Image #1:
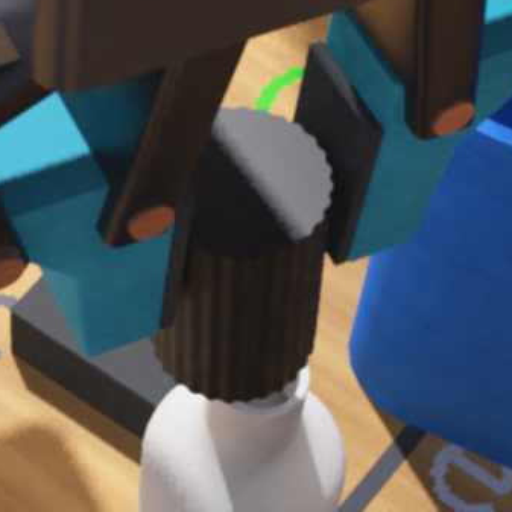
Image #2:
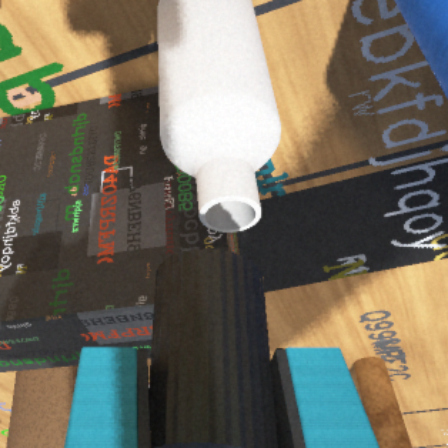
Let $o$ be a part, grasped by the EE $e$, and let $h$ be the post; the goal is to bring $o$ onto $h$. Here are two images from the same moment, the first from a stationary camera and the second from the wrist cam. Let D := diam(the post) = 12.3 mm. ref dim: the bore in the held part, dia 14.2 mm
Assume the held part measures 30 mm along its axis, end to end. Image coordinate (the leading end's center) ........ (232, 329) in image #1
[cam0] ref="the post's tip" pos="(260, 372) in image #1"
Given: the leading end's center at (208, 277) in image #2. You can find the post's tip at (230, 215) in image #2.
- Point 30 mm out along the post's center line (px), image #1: (286, 231)
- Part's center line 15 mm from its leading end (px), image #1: (235, 258)
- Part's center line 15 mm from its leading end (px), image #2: (209, 361)
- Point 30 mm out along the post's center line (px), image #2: (249, 371)
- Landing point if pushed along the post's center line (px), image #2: (203, 215)
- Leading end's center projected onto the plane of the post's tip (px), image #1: (222, 389)
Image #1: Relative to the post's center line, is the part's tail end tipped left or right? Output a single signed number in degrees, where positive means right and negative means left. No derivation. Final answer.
-3
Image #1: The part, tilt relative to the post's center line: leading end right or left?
Right
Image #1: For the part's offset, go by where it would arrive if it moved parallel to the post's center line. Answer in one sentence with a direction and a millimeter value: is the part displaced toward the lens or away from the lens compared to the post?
It is displaced 3.3 mm toward the lens.
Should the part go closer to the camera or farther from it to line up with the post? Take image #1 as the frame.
Farther
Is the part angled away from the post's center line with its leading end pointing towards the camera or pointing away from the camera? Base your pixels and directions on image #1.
Away
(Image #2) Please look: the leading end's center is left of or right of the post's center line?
Left
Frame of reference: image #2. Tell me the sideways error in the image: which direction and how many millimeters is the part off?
Left, 5.2 mm
